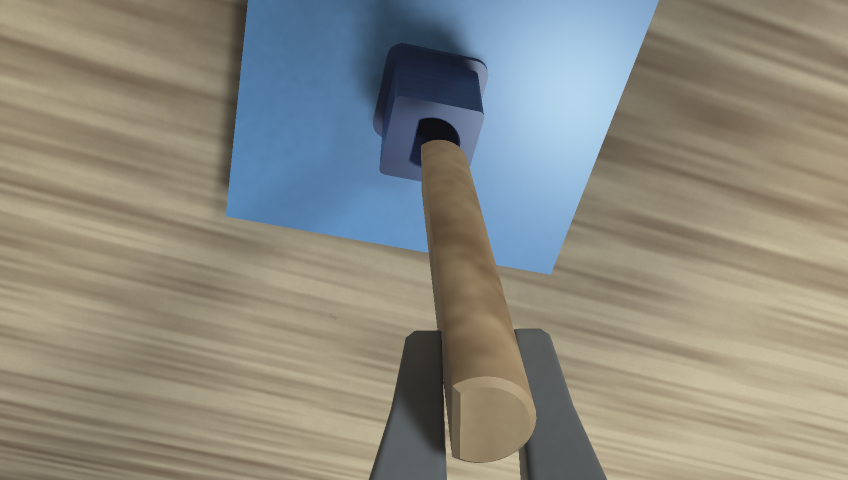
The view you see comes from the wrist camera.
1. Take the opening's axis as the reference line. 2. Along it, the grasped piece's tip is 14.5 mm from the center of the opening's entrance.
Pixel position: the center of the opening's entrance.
[430, 143]
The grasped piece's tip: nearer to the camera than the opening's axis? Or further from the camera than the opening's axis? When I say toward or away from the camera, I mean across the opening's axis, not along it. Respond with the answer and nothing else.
nearer
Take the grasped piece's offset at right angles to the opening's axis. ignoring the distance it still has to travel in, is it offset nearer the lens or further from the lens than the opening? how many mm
nearer the lens, 3.4 mm
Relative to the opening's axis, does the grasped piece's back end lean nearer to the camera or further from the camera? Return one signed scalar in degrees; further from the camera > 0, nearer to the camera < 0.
-9
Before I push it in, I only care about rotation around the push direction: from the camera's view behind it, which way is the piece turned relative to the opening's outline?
Counterclockwise
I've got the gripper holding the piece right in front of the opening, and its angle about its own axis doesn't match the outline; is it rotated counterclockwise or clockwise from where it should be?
It's rotated 13° counterclockwise from where it should be.
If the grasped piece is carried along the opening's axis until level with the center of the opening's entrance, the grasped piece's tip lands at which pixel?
[436, 126]
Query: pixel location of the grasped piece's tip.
[438, 167]
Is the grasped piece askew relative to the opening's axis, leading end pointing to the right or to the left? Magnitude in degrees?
left, 3°
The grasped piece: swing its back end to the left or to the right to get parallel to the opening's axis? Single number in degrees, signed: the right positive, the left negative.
-3
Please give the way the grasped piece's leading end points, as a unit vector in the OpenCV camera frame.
[-0.05, -0.44, 0.90]
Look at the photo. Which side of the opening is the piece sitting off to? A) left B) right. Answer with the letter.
B
